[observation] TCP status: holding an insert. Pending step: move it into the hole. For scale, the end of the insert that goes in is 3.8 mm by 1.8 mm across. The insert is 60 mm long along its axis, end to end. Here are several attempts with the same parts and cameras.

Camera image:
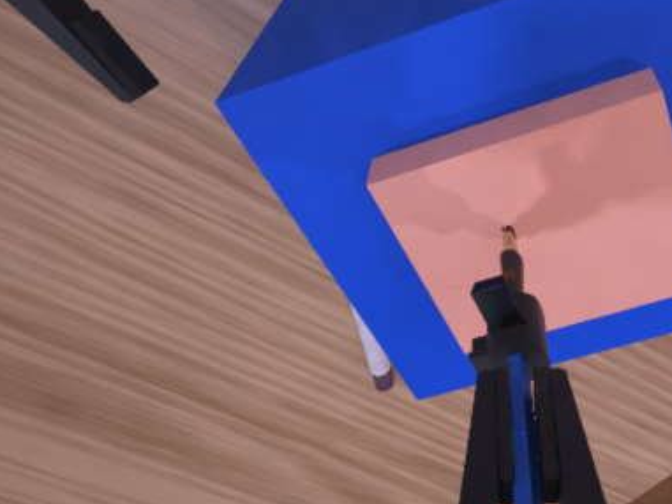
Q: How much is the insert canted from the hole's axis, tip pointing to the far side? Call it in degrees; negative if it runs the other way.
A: 0
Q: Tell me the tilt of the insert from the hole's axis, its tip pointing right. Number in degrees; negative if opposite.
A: 0
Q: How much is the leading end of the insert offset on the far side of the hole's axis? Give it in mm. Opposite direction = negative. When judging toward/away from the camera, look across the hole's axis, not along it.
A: 0
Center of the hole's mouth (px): [509, 233]
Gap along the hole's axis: 1 mm

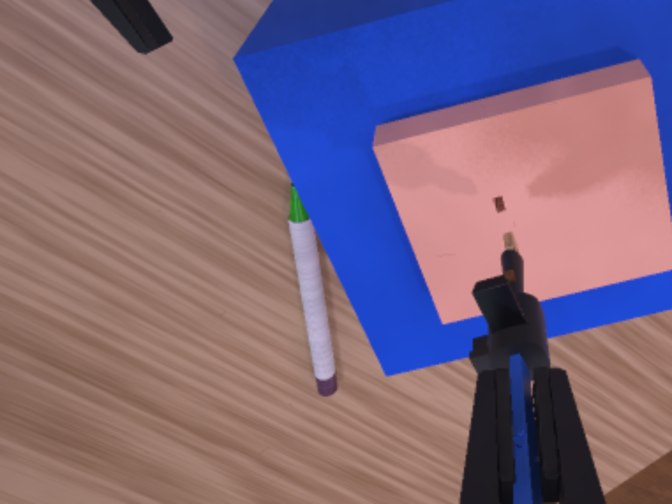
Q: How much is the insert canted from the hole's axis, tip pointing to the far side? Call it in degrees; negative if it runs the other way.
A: -3
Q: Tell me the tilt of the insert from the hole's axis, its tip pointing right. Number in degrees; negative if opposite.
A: 3
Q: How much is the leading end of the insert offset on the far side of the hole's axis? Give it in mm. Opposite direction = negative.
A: 0
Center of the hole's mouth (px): [499, 204]
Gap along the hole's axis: 13 mm

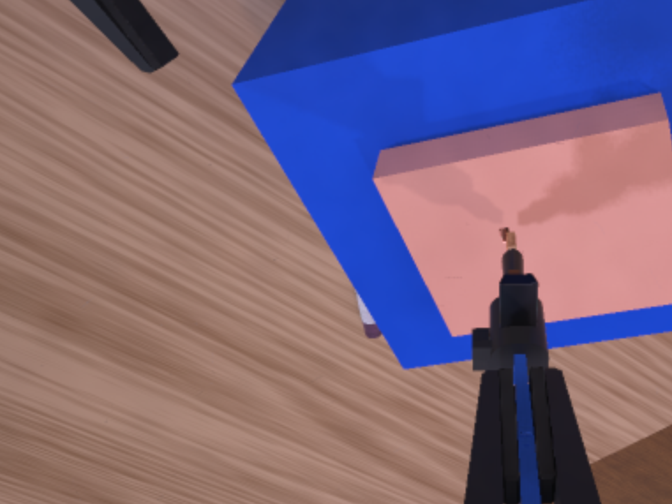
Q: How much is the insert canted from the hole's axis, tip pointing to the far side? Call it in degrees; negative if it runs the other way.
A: 5
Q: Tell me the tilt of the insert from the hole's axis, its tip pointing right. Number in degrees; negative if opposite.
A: -4
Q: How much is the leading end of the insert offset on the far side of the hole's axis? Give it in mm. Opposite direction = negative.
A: -4
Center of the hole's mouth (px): [505, 235]
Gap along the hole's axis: 5 mm

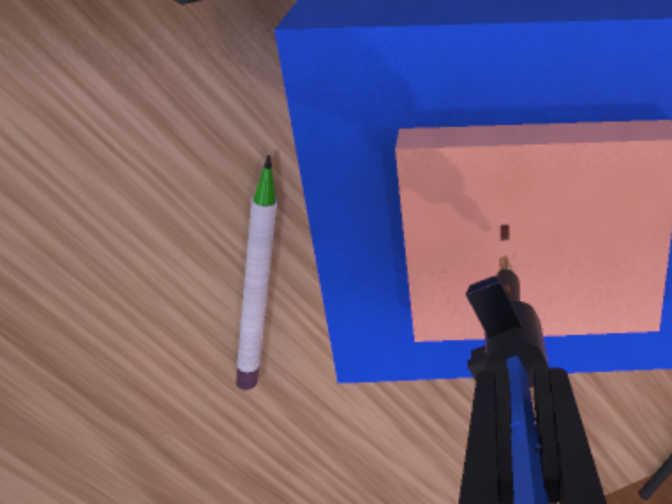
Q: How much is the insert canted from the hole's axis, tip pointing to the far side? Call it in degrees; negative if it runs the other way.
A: 5
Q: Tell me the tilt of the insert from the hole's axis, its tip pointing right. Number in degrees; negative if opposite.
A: -1
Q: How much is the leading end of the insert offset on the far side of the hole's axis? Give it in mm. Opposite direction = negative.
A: 1
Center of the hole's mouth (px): [504, 233]
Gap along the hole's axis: 9 mm

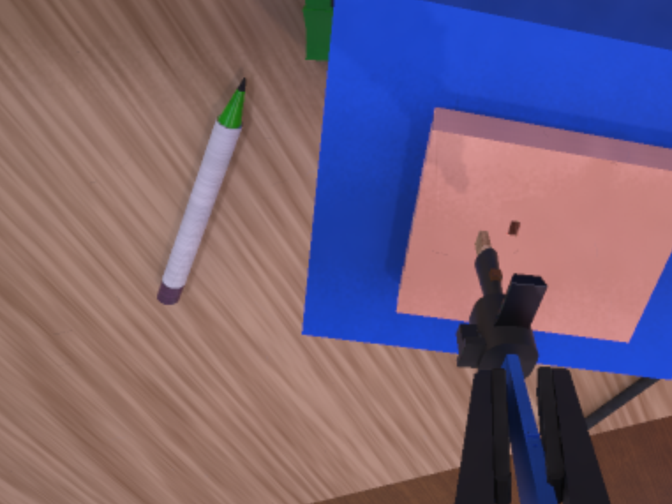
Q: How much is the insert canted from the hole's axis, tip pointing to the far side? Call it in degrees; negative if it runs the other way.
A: -2
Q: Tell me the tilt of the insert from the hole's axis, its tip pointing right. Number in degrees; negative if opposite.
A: -7
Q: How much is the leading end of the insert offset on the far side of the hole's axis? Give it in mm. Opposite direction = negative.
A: -7
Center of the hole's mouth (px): [514, 228]
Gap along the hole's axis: 10 mm

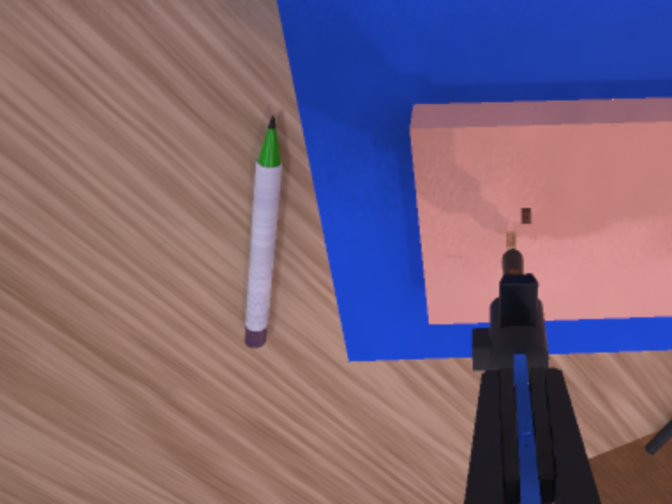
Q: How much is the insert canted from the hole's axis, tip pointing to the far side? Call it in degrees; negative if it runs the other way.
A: 0
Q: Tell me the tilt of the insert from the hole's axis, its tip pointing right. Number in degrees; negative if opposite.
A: 0
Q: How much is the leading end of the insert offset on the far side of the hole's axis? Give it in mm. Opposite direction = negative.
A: 4
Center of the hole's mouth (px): [525, 216]
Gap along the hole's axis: 2 mm

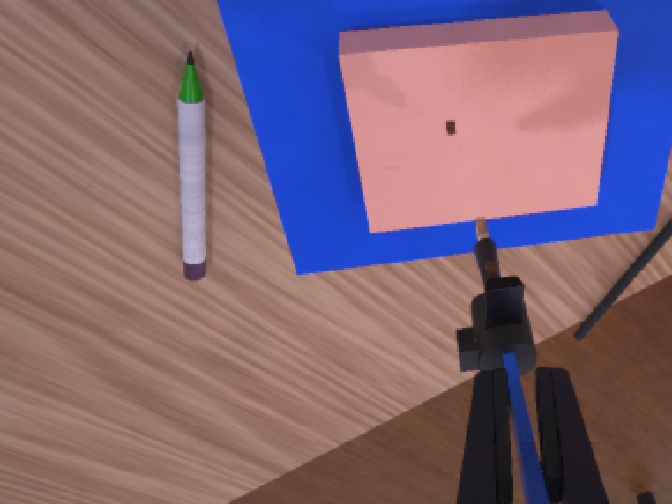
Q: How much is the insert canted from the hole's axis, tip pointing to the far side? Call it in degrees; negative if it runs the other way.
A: -1
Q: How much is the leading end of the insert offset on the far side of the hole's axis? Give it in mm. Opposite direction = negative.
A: 4
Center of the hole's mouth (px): [451, 128]
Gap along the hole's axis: 27 mm
